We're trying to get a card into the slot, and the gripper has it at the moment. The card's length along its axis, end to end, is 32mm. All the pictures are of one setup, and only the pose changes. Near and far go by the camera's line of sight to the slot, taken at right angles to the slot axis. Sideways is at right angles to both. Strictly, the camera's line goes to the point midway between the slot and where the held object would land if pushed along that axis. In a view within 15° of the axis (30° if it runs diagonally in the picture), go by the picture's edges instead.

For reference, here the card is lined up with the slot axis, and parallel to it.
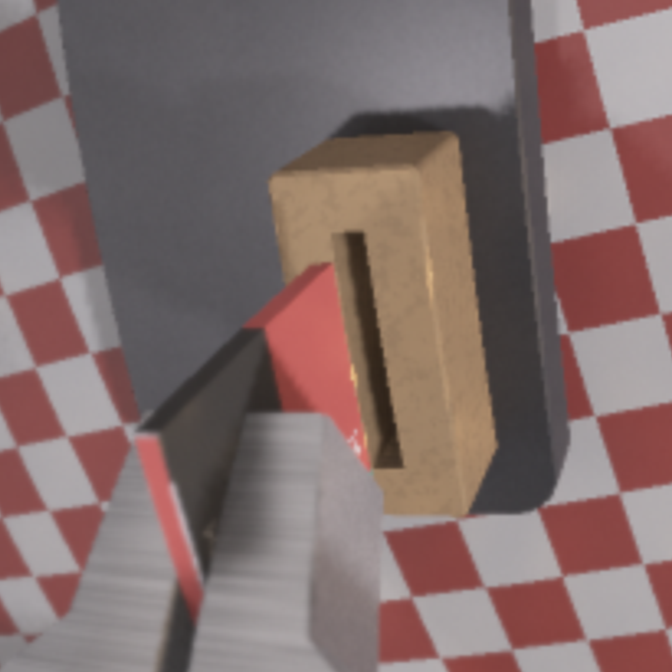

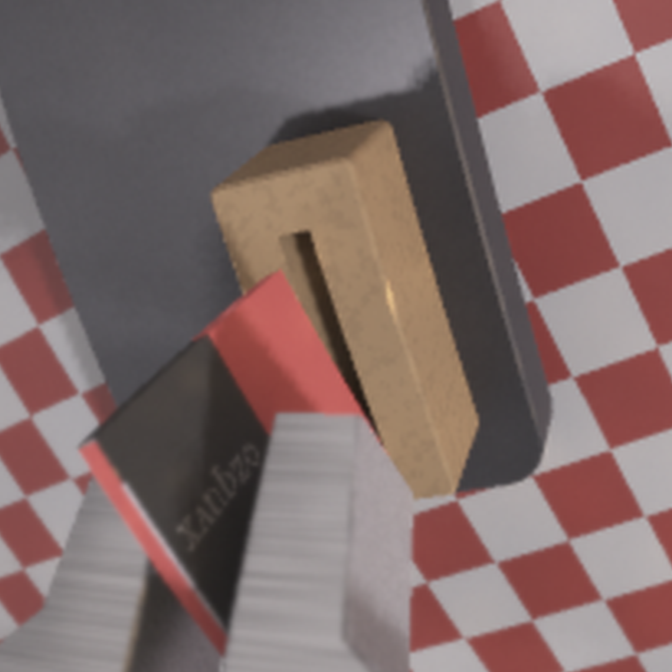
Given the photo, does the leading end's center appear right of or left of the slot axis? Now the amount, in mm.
2.0 mm right
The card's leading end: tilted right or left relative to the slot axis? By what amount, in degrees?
4 degrees right
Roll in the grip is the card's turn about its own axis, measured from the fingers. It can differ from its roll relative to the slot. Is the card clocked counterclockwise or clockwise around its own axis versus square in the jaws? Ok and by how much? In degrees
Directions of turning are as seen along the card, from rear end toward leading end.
21 degrees counterclockwise
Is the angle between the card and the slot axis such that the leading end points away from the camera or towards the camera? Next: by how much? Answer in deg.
0 degrees
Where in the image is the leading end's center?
[336, 384]
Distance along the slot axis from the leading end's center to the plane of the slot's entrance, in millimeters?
7.4 mm

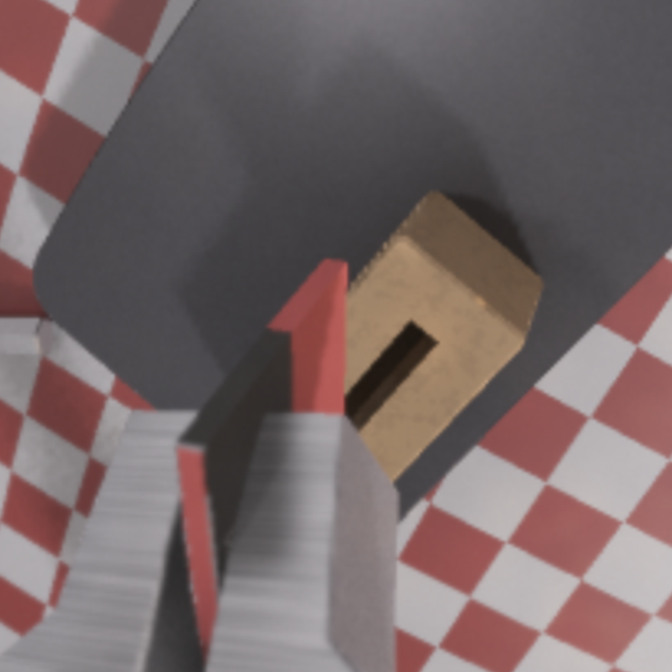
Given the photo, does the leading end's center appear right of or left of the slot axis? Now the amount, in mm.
3.0 mm left
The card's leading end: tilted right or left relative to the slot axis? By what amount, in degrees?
0 degrees
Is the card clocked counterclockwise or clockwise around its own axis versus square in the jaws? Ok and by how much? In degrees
12 degrees clockwise
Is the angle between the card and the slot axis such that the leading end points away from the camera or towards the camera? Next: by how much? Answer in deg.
0 degrees
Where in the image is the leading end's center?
[334, 379]
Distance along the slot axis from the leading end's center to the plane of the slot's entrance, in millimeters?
4.1 mm

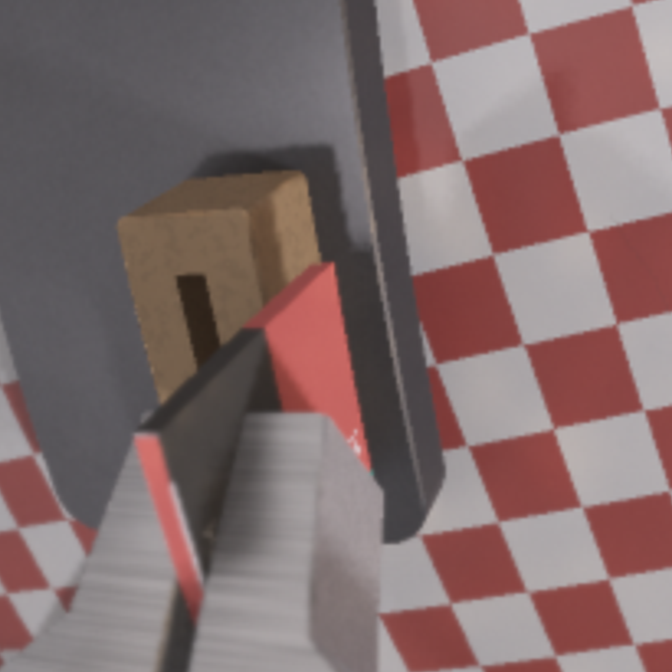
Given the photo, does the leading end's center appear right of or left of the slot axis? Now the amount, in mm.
8.7 mm right
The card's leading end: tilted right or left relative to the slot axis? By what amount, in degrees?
0 degrees
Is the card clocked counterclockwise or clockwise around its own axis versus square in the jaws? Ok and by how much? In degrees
0 degrees
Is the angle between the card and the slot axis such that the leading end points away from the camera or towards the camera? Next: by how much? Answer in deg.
0 degrees
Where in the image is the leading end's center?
[344, 384]
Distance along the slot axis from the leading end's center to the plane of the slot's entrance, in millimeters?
2.6 mm

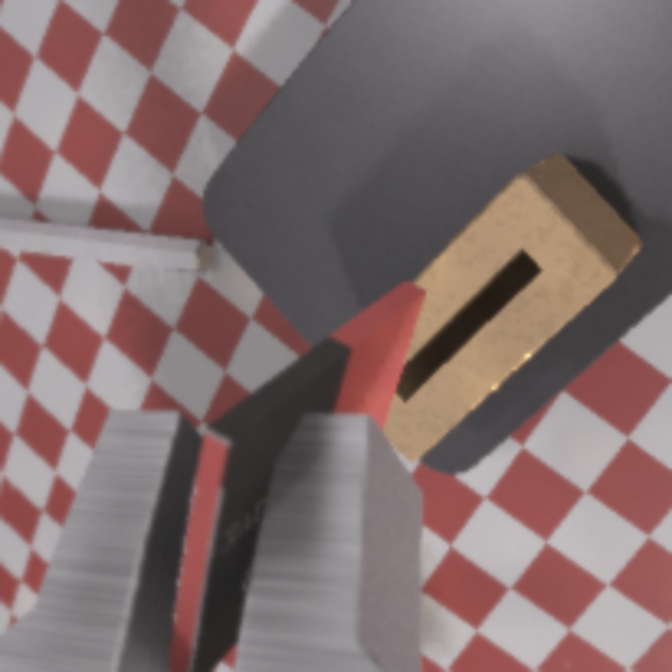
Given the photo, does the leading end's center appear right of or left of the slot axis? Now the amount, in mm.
2.6 mm right
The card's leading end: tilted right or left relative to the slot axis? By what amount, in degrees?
0 degrees
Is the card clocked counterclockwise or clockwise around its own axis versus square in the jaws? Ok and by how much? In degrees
25 degrees clockwise
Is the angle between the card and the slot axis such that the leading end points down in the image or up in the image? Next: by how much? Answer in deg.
0 degrees
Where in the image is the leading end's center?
[382, 398]
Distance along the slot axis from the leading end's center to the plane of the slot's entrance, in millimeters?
26.3 mm

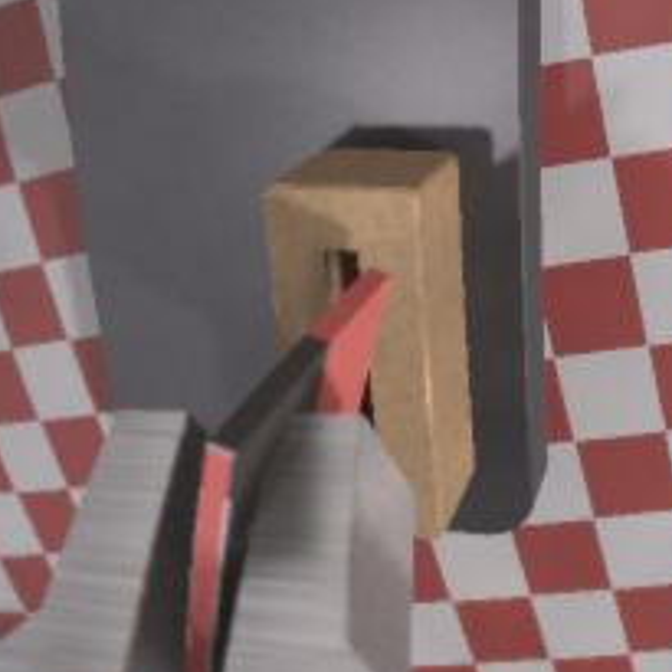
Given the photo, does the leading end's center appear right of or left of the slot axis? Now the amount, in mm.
0.6 mm right
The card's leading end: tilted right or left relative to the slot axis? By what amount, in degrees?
0 degrees
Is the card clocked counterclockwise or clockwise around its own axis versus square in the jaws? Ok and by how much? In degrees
22 degrees clockwise
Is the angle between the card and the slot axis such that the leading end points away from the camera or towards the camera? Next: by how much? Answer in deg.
0 degrees
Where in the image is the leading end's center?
[353, 385]
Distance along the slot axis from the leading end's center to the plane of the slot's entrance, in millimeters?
4.4 mm

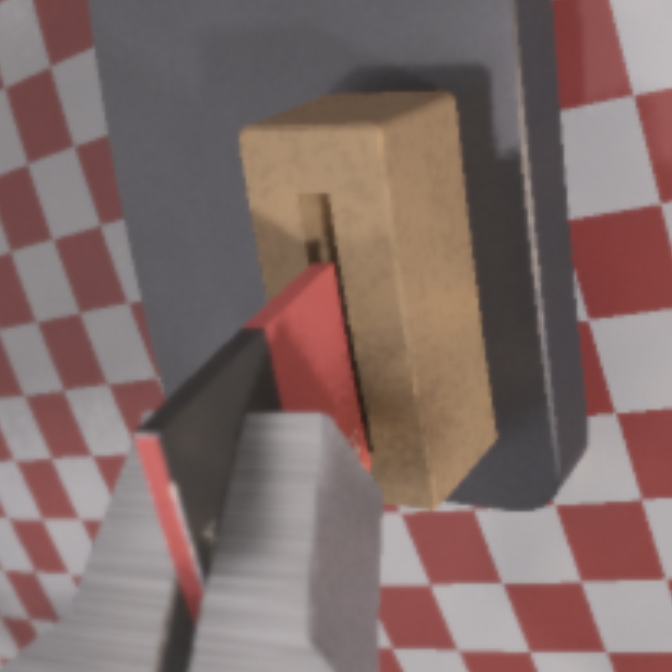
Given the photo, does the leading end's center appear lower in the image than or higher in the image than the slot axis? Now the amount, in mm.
4.6 mm lower
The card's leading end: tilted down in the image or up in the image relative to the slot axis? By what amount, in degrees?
6 degrees up
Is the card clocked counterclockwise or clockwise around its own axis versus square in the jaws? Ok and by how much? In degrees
0 degrees
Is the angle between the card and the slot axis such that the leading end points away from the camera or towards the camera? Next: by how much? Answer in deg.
10 degrees away
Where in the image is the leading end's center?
[344, 384]
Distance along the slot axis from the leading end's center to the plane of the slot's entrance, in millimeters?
0.4 mm

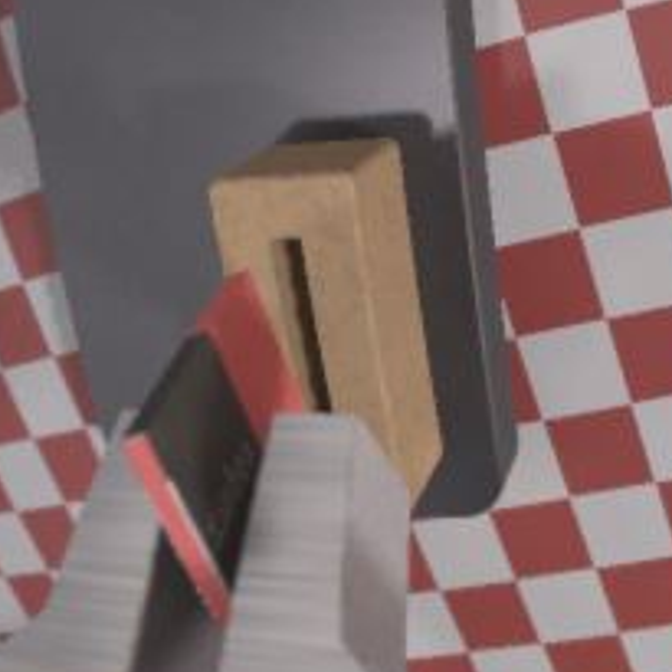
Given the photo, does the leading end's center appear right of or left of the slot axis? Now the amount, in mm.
0.3 mm right
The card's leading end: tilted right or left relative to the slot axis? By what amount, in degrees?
9 degrees left
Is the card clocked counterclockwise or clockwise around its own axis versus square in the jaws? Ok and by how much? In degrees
11 degrees counterclockwise
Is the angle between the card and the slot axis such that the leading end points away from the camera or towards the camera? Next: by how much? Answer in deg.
10 degrees away
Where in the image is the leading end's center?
[287, 387]
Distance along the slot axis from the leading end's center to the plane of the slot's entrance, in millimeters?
6.1 mm
